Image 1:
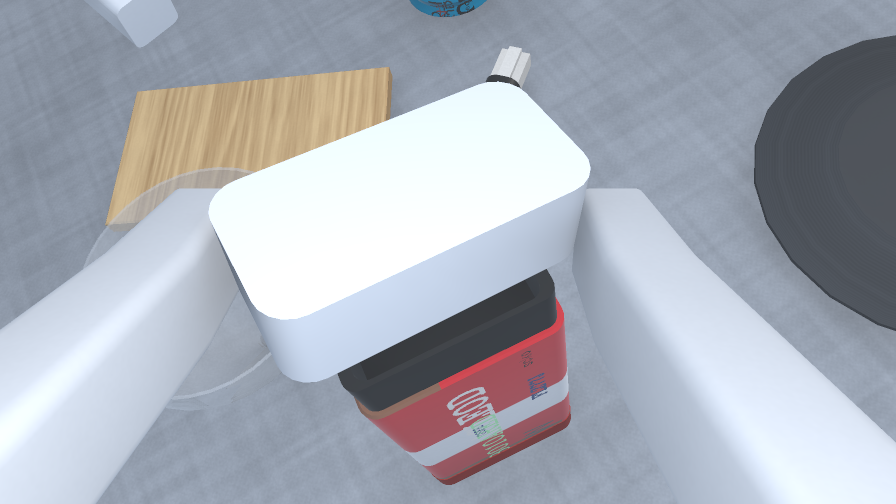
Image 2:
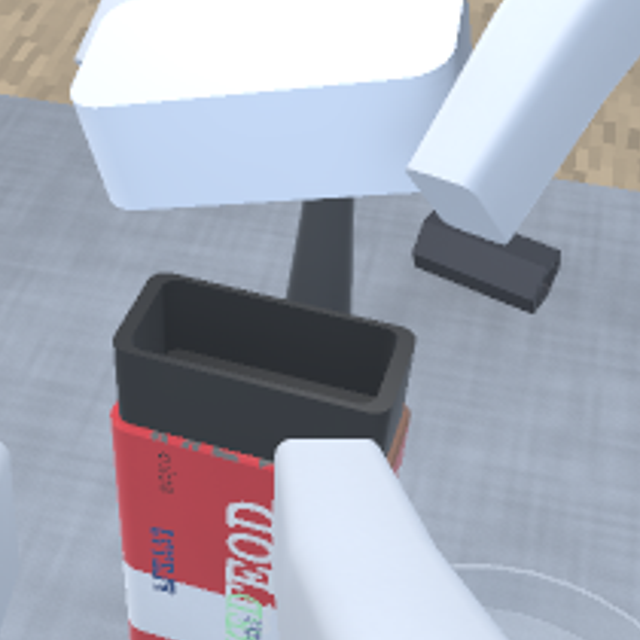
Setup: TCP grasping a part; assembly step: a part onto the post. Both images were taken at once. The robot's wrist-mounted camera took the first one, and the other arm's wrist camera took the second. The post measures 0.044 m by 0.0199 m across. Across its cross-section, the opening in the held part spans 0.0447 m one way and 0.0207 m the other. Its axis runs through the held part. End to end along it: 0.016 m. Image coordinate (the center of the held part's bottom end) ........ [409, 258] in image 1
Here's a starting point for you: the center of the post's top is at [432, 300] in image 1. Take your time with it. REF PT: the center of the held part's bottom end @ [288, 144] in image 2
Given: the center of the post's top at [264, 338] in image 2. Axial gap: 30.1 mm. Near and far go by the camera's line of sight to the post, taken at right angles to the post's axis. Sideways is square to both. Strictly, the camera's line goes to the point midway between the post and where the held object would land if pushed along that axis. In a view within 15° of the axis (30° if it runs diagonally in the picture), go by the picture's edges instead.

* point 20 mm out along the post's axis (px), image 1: [411, 255]
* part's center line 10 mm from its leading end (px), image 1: [406, 215]
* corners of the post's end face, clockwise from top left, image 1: [311, 307], [512, 210], [560, 292], [346, 397]
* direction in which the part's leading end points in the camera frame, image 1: [0.00, 0.60, 0.80]
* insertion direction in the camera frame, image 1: [0.16, 0.42, 0.89]
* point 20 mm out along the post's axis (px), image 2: [270, 229]
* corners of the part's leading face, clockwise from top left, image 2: [144, 104], [478, 72], [461, 191], [101, 214]
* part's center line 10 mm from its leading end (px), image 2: [273, 78]
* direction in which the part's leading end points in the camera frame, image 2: [0.24, 0.58, 0.78]
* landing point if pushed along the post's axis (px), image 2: [277, 316]
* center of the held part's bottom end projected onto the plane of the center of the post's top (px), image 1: [443, 325]
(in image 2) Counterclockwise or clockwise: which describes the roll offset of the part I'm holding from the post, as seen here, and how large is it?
Counterclockwise, 7°.
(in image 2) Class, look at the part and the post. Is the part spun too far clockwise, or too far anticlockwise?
anticlockwise
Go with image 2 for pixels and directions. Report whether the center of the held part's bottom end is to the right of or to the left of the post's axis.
right
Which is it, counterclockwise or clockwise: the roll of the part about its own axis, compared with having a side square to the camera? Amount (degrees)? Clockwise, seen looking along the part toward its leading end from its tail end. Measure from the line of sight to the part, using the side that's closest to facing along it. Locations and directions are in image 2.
18° clockwise
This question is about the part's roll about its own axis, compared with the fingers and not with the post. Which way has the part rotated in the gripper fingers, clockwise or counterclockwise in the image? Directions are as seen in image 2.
Counterclockwise
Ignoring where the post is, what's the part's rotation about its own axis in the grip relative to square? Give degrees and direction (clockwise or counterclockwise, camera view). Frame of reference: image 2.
30° counterclockwise
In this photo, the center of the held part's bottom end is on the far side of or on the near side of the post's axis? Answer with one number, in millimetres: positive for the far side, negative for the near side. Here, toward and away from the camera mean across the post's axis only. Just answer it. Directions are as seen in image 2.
5.3
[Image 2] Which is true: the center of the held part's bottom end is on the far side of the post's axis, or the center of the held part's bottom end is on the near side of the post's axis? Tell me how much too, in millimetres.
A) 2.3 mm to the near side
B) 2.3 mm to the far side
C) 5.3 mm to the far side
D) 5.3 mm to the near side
C
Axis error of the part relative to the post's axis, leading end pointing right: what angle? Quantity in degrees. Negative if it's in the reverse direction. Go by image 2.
14
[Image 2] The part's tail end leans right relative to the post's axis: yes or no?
no
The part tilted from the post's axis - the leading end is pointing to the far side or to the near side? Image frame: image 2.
far side
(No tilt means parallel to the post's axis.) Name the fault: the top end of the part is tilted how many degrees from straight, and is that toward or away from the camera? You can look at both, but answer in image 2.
3 degrees toward the camera
